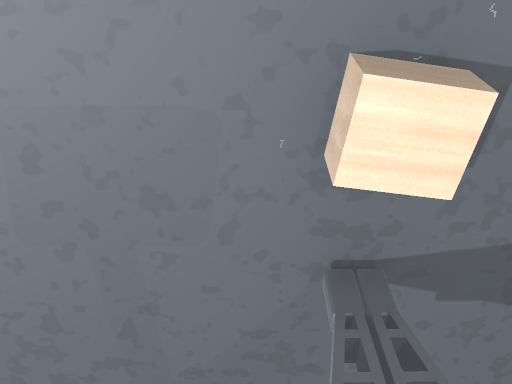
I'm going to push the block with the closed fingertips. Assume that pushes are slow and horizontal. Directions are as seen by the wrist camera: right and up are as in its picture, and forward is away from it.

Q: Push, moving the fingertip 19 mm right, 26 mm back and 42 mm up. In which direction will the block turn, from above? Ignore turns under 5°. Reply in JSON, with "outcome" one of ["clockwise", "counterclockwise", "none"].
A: {"outcome": "counterclockwise"}

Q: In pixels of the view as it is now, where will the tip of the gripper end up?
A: (444, 137)

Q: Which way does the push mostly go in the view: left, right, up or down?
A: up

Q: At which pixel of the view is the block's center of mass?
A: (401, 127)
